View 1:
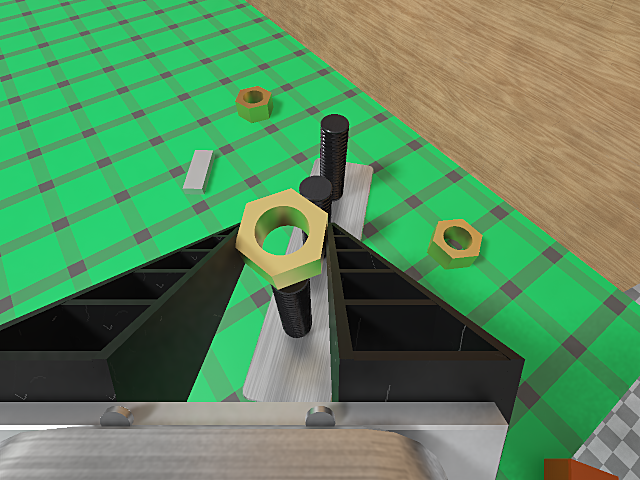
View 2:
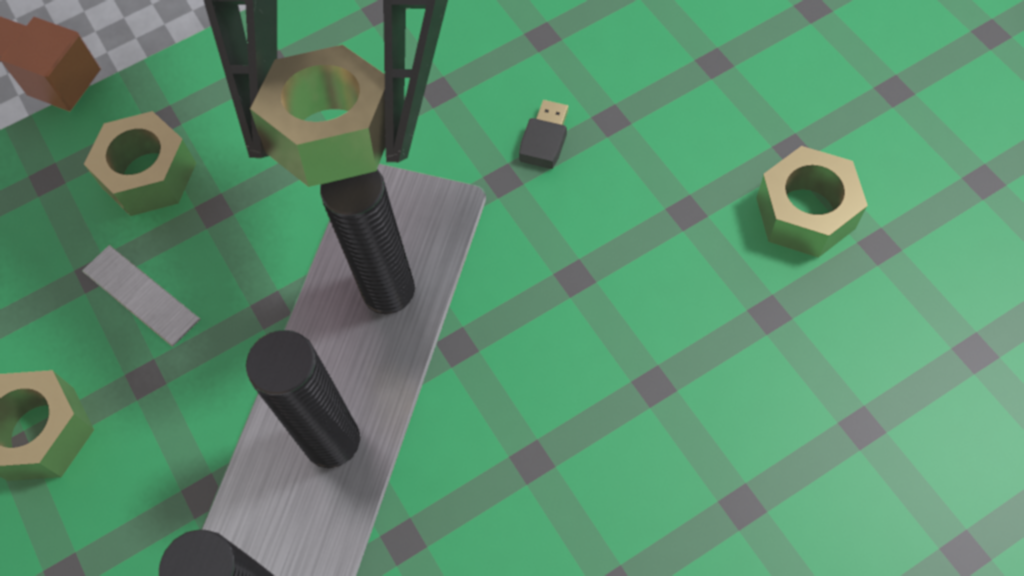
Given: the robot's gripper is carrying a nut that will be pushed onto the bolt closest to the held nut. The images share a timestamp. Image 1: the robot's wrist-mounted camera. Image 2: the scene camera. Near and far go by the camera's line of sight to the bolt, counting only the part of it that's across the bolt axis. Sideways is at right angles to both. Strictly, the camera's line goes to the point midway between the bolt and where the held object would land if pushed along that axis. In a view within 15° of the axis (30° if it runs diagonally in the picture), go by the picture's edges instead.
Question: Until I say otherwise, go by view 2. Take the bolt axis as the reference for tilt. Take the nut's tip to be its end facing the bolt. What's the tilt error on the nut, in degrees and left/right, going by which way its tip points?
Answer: 5° left
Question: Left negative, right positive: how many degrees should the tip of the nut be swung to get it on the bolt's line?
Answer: 5°
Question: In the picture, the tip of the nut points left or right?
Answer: left
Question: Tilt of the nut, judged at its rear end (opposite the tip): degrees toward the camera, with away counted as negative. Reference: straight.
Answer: -7°
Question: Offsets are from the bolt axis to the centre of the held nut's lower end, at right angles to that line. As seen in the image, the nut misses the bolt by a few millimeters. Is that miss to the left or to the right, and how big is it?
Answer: To the left, 1.0 mm
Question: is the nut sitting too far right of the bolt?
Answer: no
